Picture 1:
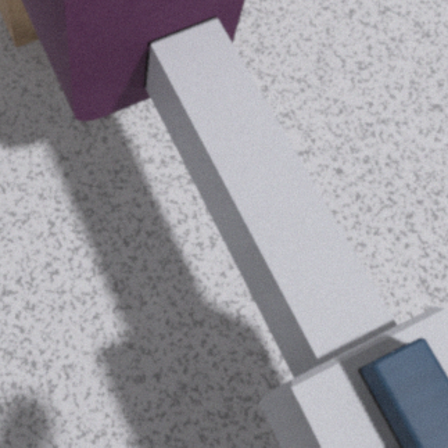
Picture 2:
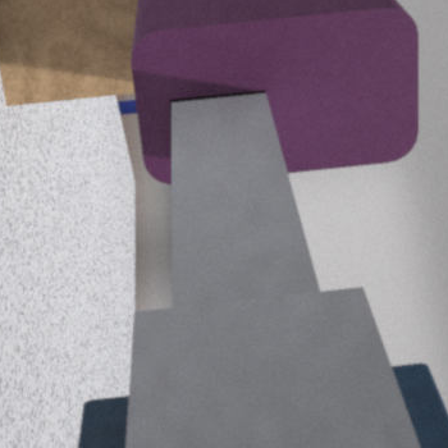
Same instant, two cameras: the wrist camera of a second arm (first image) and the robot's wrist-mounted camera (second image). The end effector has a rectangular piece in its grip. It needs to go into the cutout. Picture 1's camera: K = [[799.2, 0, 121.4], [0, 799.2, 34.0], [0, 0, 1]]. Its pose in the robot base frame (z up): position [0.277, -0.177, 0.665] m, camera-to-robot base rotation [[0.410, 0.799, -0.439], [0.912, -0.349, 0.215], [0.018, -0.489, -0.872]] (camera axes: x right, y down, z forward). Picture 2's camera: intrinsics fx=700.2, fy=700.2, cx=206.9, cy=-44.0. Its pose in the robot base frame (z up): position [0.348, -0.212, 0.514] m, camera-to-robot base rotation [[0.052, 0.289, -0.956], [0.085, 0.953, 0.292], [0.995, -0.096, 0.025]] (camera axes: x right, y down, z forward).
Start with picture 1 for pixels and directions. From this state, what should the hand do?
It's lined up and straight, so push it straight in.
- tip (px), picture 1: (179, 53)
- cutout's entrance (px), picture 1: (178, 53)
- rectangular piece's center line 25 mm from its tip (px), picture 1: (235, 156)
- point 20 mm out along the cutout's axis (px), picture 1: (222, 134)
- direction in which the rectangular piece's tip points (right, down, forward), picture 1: [-0.41, -0.80, 0.44]
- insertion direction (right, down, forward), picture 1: [-0.41, -0.80, 0.44]
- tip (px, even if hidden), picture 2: (221, 126)
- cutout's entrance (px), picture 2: (220, 125)
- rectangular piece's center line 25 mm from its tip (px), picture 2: (230, 196)
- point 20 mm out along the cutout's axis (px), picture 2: (227, 179)
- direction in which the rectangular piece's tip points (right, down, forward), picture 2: [-0.05, -0.29, 0.96]
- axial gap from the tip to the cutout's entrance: 0 mm
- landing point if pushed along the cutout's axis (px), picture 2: (221, 126)
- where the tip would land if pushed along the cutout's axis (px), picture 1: (178, 52)
